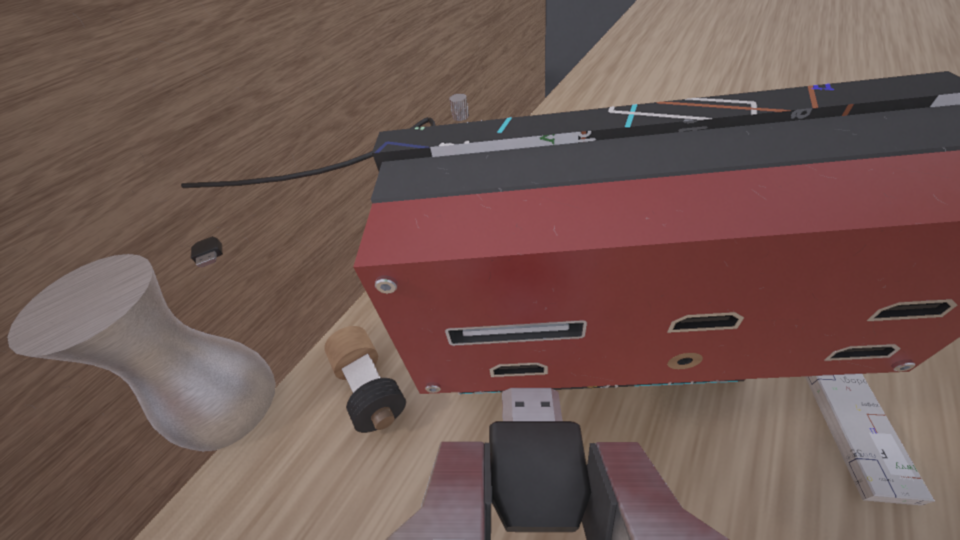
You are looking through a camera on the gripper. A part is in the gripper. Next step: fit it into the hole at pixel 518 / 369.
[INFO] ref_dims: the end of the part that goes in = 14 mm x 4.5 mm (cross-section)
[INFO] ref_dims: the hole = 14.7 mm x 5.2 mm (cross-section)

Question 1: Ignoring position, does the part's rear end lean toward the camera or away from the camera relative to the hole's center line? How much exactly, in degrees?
0°
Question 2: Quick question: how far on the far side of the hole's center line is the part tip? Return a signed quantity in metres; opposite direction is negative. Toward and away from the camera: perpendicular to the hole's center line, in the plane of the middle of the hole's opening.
-0.0094
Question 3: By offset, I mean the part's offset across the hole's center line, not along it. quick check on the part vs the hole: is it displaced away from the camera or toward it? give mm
toward the camera, 9.4 mm
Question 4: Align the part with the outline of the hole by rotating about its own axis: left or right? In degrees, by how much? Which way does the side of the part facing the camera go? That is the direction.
7° left
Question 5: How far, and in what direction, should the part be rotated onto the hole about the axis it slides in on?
7 degrees counterclockwise
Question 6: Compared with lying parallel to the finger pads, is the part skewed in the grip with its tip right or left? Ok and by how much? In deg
0°
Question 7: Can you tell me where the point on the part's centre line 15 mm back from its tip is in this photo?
(535, 454)
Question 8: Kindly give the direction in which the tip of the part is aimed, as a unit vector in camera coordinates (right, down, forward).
[0.01, -0.74, 0.67]
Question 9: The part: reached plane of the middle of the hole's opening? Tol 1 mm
no
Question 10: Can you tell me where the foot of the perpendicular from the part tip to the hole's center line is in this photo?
(521, 407)
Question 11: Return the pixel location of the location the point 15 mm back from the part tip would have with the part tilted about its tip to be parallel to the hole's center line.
(535, 454)
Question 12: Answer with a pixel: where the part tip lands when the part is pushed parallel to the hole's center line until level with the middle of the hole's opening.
(526, 352)
